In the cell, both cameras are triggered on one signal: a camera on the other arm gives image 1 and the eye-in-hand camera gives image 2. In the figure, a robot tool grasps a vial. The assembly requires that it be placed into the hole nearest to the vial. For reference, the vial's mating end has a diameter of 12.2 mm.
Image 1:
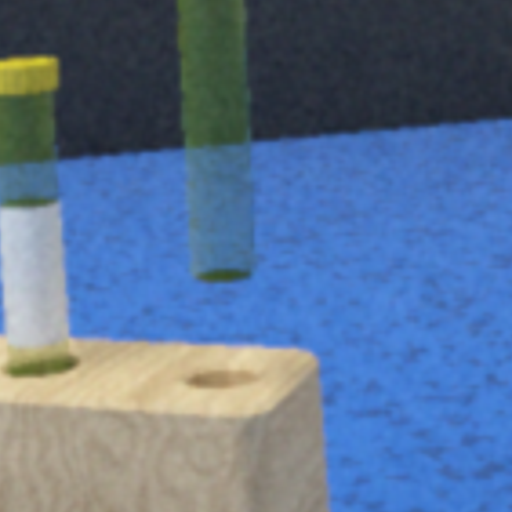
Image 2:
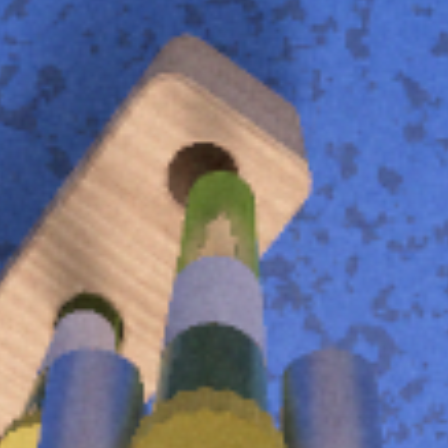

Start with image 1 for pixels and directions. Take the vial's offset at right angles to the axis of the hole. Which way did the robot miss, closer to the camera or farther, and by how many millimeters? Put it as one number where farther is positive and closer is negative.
-3.8 mm
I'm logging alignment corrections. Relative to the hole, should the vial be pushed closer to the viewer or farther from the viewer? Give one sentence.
It should be pushed farther from the viewer.
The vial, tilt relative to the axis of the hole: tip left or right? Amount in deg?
left, 1.5°
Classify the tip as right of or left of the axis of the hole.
right
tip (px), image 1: (223, 276)
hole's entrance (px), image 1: (222, 375)
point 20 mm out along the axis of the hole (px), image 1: (215, 269)
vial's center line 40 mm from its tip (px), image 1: (213, 61)
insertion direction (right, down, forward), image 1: [0.07, 1.00, -0.01]
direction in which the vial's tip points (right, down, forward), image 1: [0.05, 1.00, 0.00]
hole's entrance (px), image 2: (202, 179)
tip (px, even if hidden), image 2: (221, 203)
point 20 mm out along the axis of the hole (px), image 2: (198, 206)
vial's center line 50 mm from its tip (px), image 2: (216, 291)
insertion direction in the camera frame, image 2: [0.00, -0.27, 0.96]
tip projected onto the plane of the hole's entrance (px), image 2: (223, 176)
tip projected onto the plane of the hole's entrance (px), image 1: (231, 381)
